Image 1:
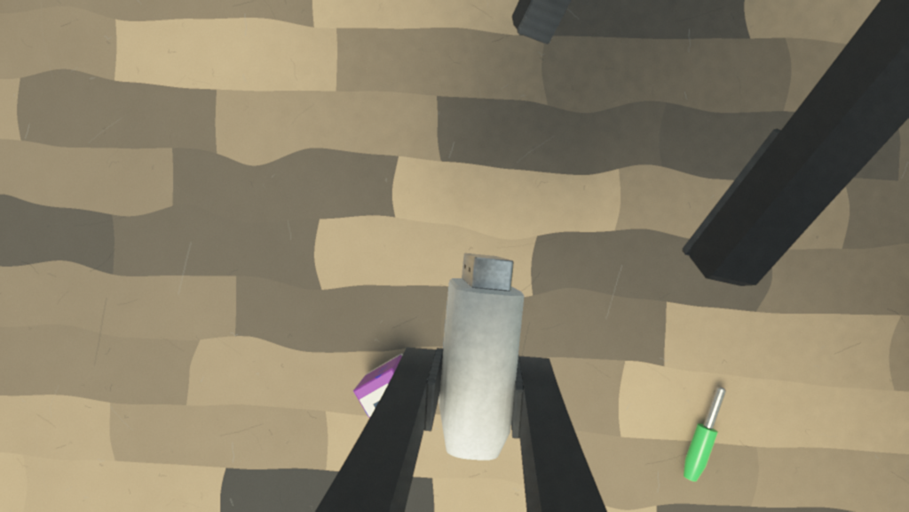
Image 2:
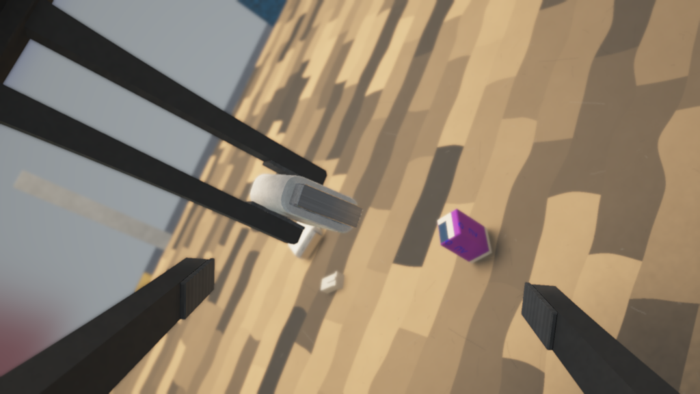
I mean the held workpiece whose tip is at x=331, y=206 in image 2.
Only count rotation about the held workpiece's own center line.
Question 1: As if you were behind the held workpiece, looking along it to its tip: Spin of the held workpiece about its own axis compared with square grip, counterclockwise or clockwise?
clockwise
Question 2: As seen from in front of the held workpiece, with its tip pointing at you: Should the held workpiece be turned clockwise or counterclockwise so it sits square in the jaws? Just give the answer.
clockwise
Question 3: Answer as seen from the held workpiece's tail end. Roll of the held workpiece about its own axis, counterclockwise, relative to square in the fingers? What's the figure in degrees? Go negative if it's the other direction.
-6
